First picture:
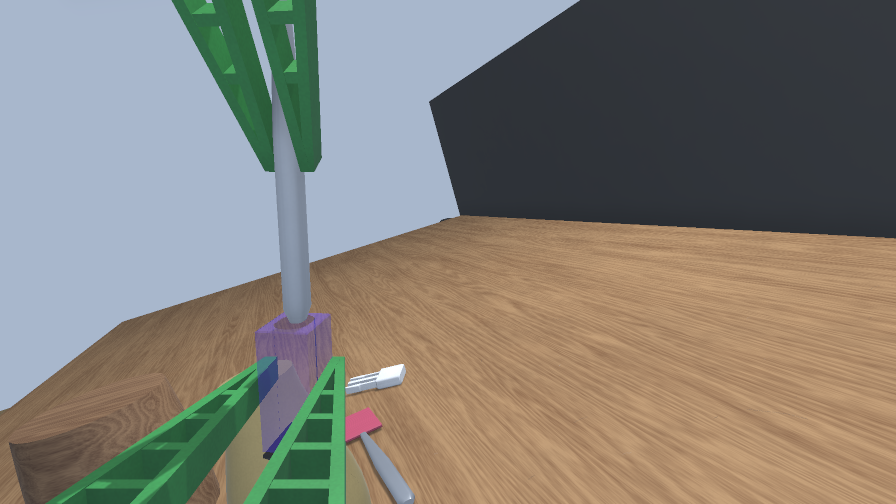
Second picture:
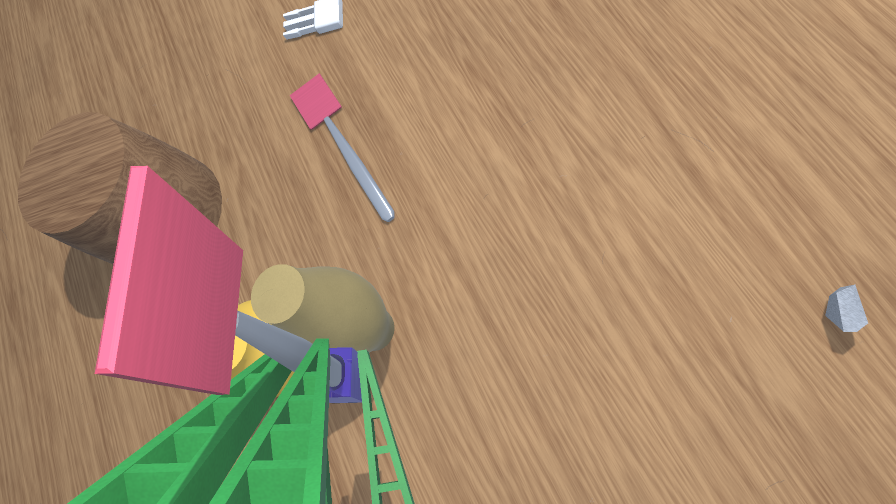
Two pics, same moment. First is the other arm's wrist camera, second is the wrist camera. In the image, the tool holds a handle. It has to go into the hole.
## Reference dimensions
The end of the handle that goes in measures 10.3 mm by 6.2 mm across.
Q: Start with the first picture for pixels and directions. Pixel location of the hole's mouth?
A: x=294, y=321
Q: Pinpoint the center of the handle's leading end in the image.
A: x=298, y=320
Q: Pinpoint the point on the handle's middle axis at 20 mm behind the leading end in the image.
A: x=294, y=251
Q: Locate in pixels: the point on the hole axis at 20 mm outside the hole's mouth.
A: x=290, y=253
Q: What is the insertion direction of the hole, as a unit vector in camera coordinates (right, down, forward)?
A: [0.00, 0.98, 0.18]
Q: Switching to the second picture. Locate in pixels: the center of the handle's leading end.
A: x=335, y=374
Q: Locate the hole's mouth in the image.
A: x=332, y=372
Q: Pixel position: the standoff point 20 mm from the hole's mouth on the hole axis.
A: x=320, y=365
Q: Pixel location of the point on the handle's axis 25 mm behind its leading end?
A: x=320, y=366
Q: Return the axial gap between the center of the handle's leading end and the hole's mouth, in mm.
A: 0.8
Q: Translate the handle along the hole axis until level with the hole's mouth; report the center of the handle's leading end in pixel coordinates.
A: x=335, y=374
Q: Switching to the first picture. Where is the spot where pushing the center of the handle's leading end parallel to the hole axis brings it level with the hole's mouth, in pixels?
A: x=298, y=322
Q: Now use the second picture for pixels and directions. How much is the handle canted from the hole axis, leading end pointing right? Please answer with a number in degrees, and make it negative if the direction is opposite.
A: 0
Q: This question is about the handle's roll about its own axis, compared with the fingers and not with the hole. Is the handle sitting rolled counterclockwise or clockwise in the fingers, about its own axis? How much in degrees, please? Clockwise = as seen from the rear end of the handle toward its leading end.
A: 0°
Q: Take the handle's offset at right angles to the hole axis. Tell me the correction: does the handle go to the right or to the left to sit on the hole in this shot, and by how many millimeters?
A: To the left, 1.6 millimeters
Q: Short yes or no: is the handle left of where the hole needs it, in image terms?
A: No
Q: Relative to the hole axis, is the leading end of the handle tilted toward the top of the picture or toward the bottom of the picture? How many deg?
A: 0°
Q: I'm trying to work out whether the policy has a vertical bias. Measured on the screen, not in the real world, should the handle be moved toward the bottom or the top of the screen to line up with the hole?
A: Top
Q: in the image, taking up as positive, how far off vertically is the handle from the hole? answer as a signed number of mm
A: -0.9 mm
